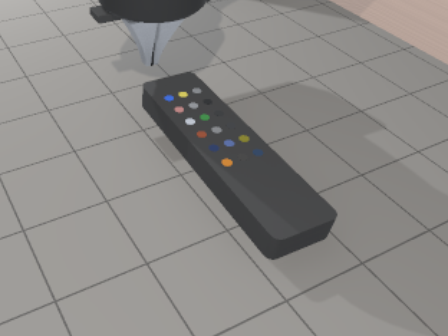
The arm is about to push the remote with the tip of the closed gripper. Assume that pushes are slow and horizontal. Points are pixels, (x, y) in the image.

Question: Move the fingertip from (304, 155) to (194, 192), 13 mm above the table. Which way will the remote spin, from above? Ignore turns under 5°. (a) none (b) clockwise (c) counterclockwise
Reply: b

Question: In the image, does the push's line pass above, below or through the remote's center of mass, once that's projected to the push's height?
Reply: Below it

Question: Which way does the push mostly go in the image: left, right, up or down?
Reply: left
